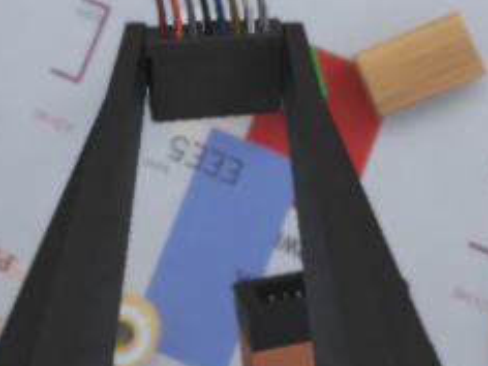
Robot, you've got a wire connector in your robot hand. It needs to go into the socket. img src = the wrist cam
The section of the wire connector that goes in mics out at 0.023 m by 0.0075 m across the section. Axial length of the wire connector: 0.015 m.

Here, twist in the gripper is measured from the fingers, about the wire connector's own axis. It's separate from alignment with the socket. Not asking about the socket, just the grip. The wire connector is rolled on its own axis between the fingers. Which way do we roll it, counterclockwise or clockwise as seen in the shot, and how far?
Clockwise, 9°
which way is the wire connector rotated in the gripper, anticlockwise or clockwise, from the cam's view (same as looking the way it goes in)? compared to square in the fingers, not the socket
anticlockwise
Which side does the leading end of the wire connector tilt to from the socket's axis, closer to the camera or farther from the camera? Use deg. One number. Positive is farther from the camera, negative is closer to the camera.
14
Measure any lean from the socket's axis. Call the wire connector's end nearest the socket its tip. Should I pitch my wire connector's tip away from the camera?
No.
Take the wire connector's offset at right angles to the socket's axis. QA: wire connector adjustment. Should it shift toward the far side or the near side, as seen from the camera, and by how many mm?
Far side, 3.2 mm
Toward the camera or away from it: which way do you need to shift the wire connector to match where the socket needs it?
Away
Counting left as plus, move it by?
-15.2 mm
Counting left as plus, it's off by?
15.2 mm
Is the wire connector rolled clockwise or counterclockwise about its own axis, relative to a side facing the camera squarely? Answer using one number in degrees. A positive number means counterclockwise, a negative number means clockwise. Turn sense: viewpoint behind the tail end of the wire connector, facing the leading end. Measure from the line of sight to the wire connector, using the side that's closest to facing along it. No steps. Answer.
9
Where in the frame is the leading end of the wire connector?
(214, 108)
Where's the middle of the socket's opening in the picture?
(318, 283)
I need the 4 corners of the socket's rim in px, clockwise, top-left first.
(251, 286), (372, 264), (386, 280), (261, 304)
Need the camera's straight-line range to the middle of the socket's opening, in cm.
19.2 cm
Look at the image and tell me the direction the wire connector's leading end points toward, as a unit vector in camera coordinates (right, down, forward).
[0.00, 0.94, 0.34]
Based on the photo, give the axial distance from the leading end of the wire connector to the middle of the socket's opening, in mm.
35.3 mm
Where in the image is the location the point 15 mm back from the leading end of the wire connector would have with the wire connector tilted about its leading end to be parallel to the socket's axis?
(204, 25)
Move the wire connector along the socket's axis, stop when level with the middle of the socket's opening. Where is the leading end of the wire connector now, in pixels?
(236, 299)
